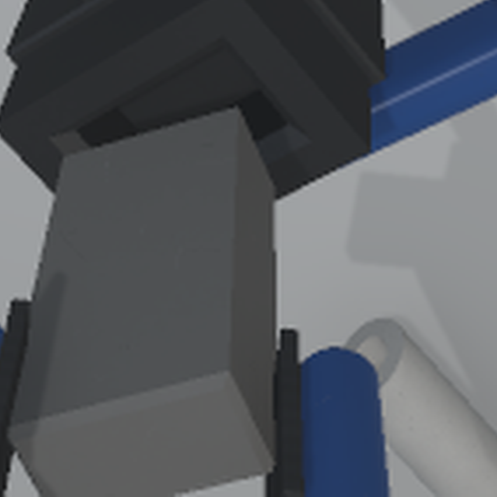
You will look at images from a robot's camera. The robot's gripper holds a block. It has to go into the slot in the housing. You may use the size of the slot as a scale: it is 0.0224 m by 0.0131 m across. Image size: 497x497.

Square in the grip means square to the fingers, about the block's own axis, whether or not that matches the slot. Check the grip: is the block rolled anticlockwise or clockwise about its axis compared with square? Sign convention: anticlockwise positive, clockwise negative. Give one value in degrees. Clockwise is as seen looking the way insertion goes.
+27
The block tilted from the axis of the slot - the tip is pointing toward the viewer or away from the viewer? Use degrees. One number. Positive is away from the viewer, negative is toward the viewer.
+1
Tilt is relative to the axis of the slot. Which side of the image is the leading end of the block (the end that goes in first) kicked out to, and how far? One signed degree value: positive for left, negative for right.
3°
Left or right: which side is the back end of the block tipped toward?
Right
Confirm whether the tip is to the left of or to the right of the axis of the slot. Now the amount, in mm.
0.4 mm left
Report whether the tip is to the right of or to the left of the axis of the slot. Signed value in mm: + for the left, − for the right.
+0.4
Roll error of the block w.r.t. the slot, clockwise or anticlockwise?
Clockwise
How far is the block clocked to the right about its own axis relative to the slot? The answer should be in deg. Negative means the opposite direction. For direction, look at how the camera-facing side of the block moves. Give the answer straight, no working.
+16
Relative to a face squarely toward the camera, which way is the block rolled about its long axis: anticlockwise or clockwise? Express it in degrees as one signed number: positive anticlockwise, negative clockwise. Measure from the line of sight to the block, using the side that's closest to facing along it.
+27
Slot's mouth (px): (178,139)
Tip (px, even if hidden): (169,167)
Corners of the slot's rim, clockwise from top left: (71,142), (220,56), (288,136), (139,217)
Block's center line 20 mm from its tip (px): (153,315)
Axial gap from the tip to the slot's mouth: 4.2 mm
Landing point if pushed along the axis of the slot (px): (174,141)
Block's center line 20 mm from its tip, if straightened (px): (141,316)
